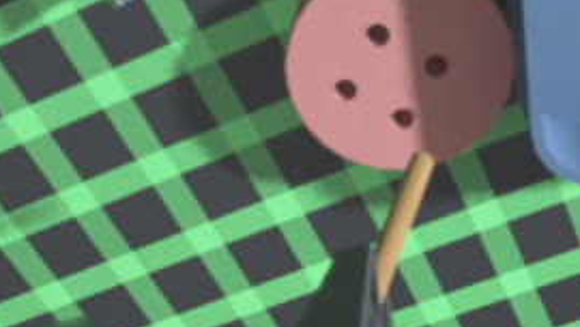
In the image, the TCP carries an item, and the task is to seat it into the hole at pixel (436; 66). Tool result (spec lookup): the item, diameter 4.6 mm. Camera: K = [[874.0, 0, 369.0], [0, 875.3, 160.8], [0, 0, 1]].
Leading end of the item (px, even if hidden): [422, 159]
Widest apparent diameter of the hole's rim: 25 px
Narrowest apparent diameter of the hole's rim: 22 px
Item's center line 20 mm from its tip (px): [396, 227]
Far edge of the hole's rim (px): [437, 77]
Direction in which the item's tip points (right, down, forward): [0.28, -0.60, 0.75]
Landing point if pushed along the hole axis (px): [414, 87]
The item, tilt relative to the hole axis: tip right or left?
Right
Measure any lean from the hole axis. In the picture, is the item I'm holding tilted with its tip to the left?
No
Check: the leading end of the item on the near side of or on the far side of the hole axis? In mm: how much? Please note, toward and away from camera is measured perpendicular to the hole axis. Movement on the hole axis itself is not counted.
Far side, 4 mm
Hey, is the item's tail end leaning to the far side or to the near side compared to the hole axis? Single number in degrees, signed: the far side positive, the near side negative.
6.3
